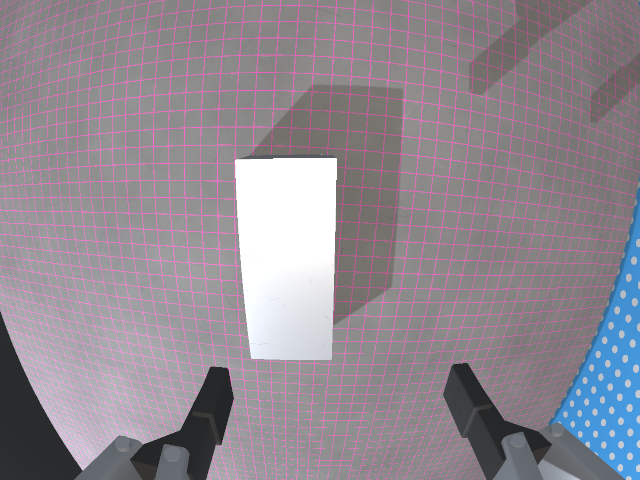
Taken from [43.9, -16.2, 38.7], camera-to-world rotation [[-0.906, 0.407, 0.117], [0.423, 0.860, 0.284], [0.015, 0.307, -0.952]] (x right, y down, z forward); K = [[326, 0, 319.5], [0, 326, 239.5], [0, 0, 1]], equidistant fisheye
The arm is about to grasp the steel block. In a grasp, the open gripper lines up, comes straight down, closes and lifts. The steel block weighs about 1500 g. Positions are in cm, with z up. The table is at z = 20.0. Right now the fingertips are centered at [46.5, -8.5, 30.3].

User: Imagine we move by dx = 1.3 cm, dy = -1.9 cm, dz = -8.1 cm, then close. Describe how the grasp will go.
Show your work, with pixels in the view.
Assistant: Open fingertips: [227, 265] and [365, 266]
Their height above the table: 2.3 cm
Way in: clear.
The fingers overlap it by 1.2 cm from their tips.
Width at the pads: 4.7 cm
Once gripped, the pads press on it head-on.
Weight: about 1500 g
Center of mass: [289, 259], 0.2 cm horizontally from the middle of where it's gripped
The pads can hold that.
Answer: It's held firmly, and lifts cleanly.

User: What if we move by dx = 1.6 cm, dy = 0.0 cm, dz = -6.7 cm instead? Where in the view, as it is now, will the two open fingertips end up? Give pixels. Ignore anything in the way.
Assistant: [234, 306] and [377, 308]

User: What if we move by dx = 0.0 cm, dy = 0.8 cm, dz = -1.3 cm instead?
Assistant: [249, 374] and [440, 371]

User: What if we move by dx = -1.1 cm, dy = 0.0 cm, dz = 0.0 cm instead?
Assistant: [258, 375] and [474, 367]

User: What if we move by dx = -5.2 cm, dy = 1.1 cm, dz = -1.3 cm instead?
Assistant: [376, 336] and [545, 322]
